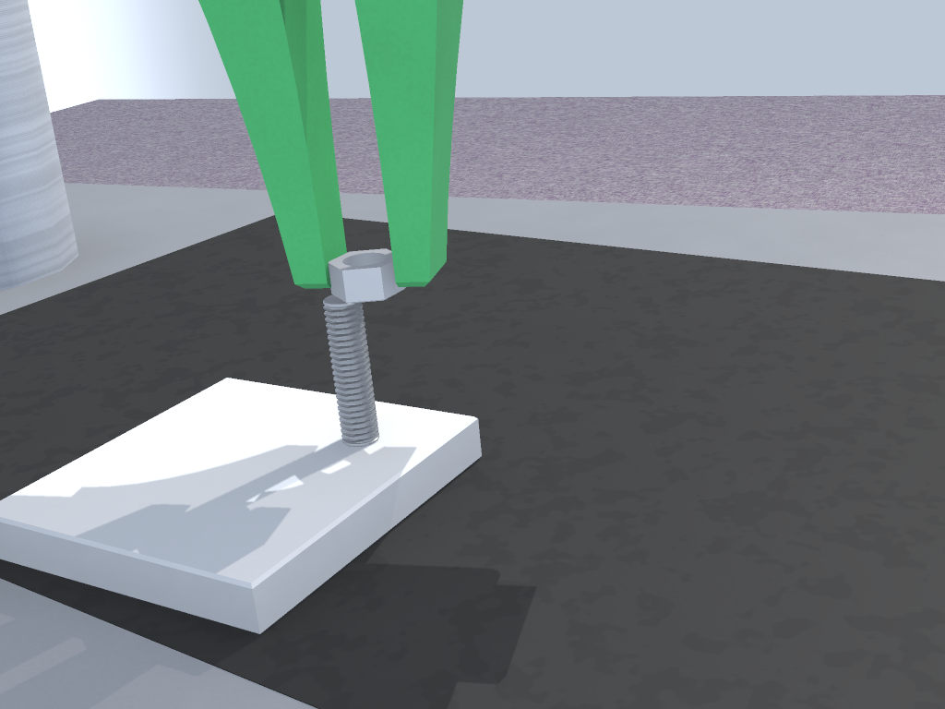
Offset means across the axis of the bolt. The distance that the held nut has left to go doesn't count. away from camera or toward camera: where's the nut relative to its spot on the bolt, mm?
toward camera, 1.5 mm

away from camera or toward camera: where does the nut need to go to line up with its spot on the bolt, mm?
away from camera, 1.5 mm

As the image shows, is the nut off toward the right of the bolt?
Yes
